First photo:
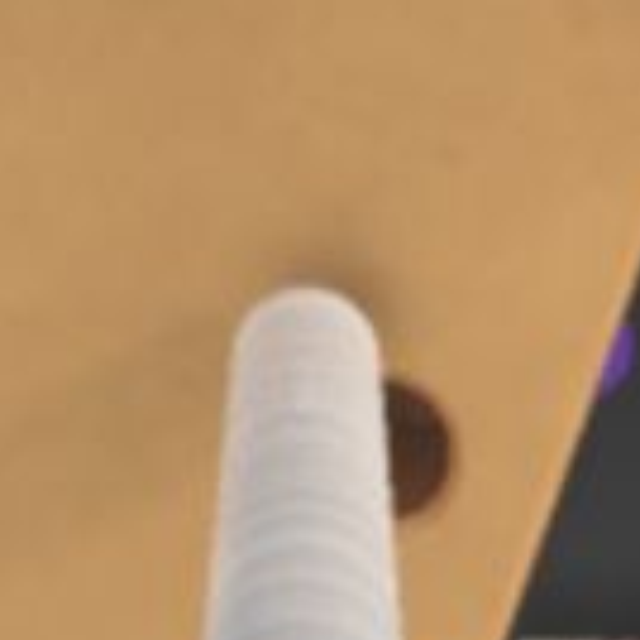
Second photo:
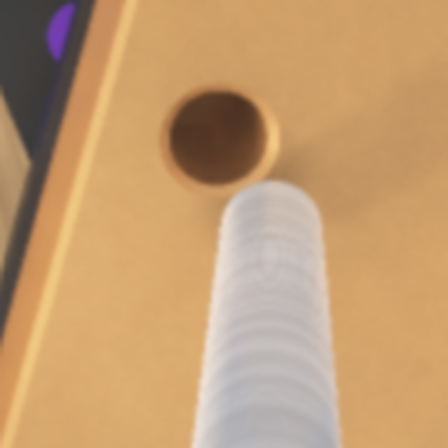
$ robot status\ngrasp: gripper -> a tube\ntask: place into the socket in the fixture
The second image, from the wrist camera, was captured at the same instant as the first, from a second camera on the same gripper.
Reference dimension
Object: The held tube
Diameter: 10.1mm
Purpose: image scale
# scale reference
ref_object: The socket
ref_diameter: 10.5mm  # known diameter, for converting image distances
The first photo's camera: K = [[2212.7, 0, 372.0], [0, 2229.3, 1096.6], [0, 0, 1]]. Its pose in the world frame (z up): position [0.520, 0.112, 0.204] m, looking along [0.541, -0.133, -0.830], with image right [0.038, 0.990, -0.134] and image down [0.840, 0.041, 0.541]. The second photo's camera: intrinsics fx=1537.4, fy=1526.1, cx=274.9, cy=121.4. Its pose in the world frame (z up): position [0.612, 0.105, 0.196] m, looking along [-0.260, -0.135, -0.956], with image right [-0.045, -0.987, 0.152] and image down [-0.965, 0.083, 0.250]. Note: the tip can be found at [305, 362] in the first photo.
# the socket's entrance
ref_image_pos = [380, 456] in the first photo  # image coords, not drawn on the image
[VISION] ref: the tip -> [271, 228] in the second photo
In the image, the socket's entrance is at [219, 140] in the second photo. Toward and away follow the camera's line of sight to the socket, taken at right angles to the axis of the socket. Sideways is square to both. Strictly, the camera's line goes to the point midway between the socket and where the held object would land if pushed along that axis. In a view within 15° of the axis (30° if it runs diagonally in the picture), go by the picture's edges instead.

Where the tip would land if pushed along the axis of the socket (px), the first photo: [318, 341]

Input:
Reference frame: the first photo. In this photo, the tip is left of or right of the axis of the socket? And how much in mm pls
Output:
Left, 8 mm

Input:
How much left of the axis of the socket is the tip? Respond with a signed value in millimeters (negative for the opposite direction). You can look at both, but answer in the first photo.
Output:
8

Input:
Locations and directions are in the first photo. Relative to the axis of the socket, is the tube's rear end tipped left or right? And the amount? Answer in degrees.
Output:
Right, 9°
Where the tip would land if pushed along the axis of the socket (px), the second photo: [263, 211]
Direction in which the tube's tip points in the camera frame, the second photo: [0.00, -0.22, 0.98]
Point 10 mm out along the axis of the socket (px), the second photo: [231, 167]
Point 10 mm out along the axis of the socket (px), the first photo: [361, 499]
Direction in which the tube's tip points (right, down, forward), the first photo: [-0.02, -0.57, 0.82]
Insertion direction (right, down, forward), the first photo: [0.13, -0.54, 0.83]
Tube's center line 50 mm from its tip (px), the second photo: [267, 432]
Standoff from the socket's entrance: 6 mm

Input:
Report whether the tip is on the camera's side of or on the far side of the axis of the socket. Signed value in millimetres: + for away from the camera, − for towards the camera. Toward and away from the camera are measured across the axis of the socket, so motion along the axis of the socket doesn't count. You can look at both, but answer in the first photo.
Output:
-5
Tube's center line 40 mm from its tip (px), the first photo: [303, 586]

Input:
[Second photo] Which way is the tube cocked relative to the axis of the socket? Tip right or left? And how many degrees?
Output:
Right, 7°

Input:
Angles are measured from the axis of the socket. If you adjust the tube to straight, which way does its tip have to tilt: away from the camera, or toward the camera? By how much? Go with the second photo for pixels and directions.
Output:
Toward the camera, 5 degrees

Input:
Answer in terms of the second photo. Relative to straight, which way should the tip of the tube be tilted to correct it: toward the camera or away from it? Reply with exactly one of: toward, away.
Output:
toward
